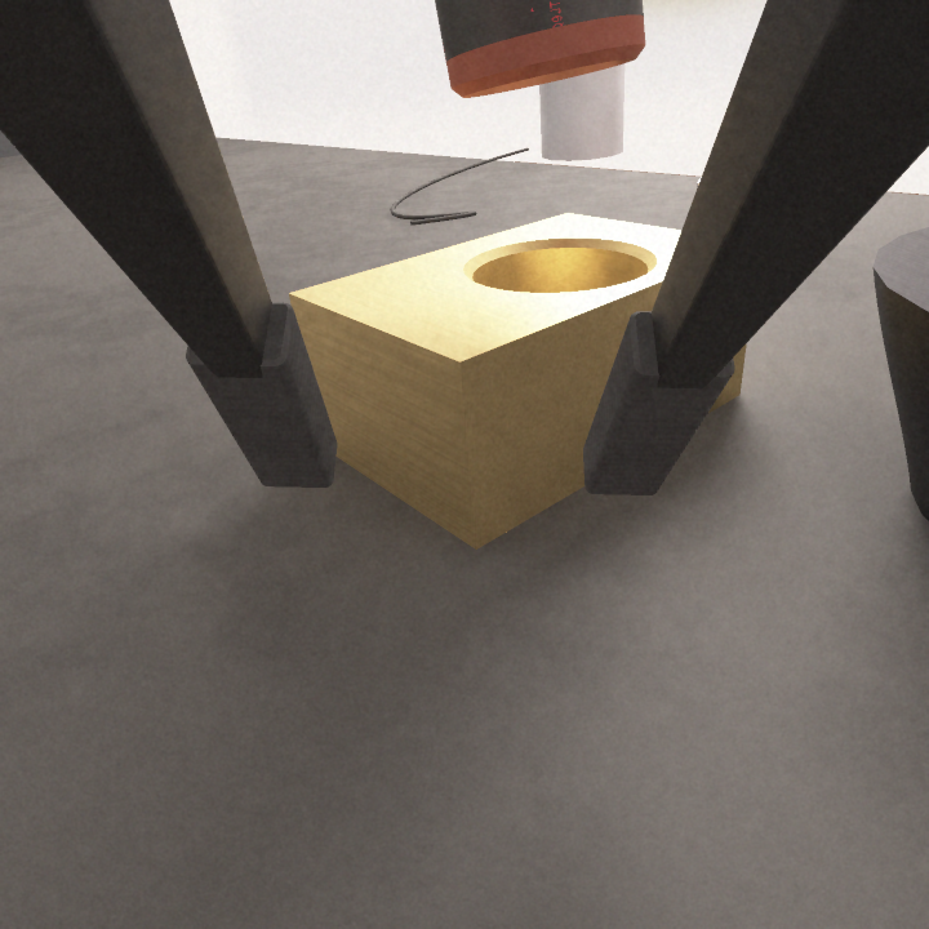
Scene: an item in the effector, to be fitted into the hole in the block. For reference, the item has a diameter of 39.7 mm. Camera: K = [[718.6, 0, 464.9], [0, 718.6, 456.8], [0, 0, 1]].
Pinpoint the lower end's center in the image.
(547, 79)

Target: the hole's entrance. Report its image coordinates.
(558, 262)

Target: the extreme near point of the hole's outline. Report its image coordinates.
(559, 289)

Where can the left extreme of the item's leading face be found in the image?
(463, 98)

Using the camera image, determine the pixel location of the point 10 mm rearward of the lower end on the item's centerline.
(540, 23)

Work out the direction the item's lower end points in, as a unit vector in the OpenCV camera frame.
[0.19, 0.90, 0.40]

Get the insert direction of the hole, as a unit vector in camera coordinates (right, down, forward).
[0.08, 0.86, 0.51]

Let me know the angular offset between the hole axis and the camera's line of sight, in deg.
74 degrees

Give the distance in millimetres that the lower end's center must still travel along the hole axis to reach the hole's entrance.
38.5 mm

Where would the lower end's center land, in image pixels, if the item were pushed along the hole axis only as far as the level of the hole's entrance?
(550, 265)

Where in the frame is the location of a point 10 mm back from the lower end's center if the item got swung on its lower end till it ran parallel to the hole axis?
(546, 22)

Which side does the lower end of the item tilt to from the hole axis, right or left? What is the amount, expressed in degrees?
right, 7 degrees

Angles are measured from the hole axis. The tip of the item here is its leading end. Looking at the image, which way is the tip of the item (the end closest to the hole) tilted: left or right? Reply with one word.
right

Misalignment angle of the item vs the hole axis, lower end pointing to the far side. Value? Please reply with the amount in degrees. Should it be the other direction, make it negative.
-6

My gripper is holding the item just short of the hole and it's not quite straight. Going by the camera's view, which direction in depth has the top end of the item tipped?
Away from the camera

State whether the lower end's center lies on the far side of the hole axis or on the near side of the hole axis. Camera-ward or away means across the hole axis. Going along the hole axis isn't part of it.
near side
